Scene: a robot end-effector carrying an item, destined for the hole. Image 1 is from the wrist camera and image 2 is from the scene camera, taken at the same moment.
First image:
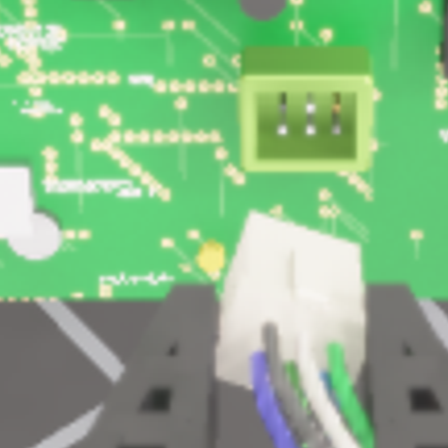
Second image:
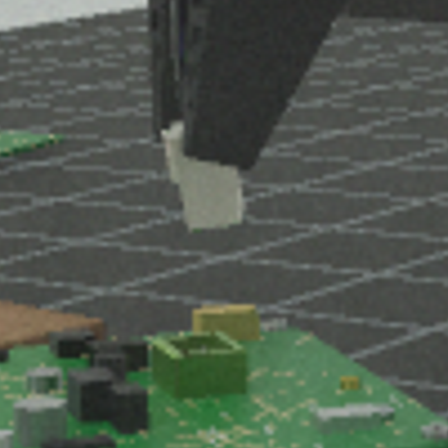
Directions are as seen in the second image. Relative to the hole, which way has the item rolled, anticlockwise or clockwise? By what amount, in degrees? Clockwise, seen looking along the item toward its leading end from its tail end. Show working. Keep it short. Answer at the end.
Across its leading end, its midline runs from [190, 224] to [243, 215]
Matched to the hole, that would run from [191, 226] to [242, 214]
So it's rolled about 19° clockwise
=> Clockwise, 19 degrees
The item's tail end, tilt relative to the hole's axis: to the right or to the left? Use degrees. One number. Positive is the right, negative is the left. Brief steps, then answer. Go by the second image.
Leading end at [217, 220]
10 mm back along its center line: [205, 159]
If it were straight, that would be at [214, 158]
The difference has a component of 9.3 px to the left
At about 6.31 px/mm, that's 9.3 / 6.31 = 1.5 mm
Its tail end leans asin(1.5 / 10) = 9° that way, so its leading end points to the right
=> -9
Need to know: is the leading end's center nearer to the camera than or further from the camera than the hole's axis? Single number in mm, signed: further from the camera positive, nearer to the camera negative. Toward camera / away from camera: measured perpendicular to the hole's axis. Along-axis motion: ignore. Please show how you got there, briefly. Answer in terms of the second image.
The second image: leading end at [217, 220], hole at [199, 343]
The first image: leading end at [290, 265], hole at [305, 126]
Let g be the gap along the axis, d the offset away from the second image's camera, and s the offset to the right in the second image
s ≈ 3.7 mm
In the second image it looks 19.7 mm out along the axis: 0.98 g + 0.22 d = 19.7
In the first image it looks -1.8 mm across the axis (right is positive): 0.96 d - 0.29 s = -1.8
Solving: g = 20.3 mm, d = -0.8 mm
=> -0.8
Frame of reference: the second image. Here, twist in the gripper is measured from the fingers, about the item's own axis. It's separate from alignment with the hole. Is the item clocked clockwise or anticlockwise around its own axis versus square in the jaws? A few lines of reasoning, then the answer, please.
Across its leading end, its midline runs from [190, 224] to [243, 215]
Square in the fingers, that would run from [191, 226] to [242, 214]
So it's rolled about 19° clockwise
=> Clockwise
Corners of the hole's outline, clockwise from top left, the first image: [254, 91], [357, 91], [356, 160], [255, 160]
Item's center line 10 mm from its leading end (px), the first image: [290, 318]
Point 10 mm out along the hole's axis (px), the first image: [307, 176]
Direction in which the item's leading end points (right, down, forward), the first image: [0.00, -0.21, 0.98]
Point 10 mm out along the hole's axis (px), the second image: [196, 283]
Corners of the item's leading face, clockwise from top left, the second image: [192, 216], [244, 208], [241, 223], [188, 232]
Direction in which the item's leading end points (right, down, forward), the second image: [0.15, 0.94, 0.30]
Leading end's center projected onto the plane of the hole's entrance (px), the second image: [222, 343]
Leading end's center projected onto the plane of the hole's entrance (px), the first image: [290, 152]
